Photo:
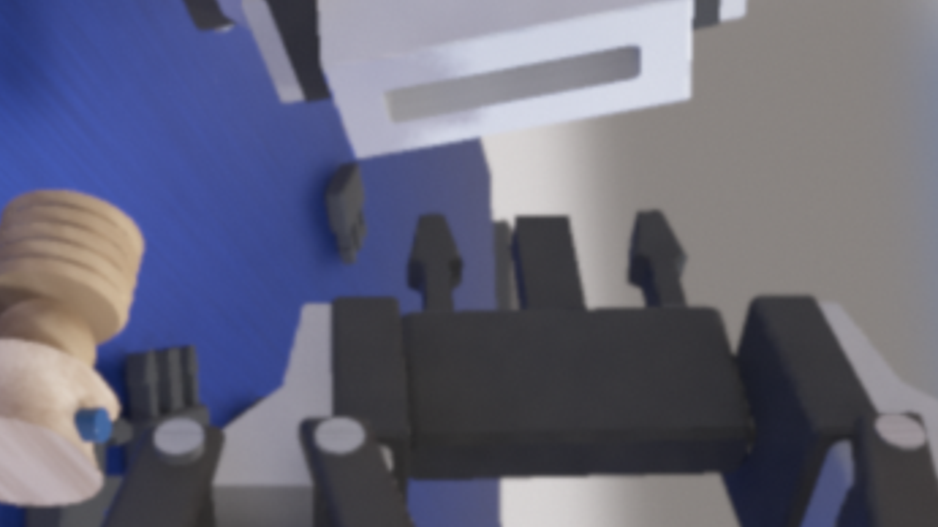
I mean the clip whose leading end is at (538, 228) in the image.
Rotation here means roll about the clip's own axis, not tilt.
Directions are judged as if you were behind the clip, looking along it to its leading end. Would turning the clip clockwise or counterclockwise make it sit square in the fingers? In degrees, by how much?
clockwise, 1.5°

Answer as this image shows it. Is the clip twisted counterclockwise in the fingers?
yes
